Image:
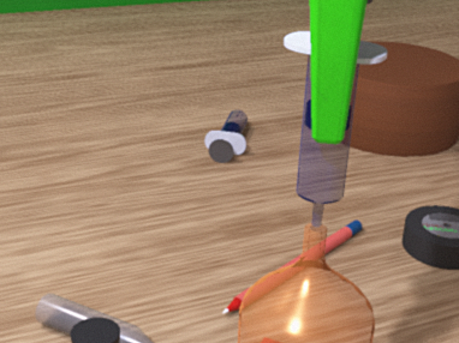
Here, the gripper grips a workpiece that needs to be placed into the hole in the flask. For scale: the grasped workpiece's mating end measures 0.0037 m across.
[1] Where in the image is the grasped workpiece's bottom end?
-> (316, 224)

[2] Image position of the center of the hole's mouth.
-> (316, 228)

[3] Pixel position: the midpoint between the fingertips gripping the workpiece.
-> (329, 124)

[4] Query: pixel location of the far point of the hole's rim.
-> (316, 225)

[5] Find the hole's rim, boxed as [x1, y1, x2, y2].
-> [309, 225, 322, 231]

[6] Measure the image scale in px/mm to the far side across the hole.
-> 1.5

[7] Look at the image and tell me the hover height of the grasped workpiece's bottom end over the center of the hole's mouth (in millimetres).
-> 4

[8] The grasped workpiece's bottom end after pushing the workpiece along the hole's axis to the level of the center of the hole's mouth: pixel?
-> (315, 235)

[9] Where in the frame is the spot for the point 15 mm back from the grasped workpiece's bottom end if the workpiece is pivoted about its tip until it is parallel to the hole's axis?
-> (320, 183)

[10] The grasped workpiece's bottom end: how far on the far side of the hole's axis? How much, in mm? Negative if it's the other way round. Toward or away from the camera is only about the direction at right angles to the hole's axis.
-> -4
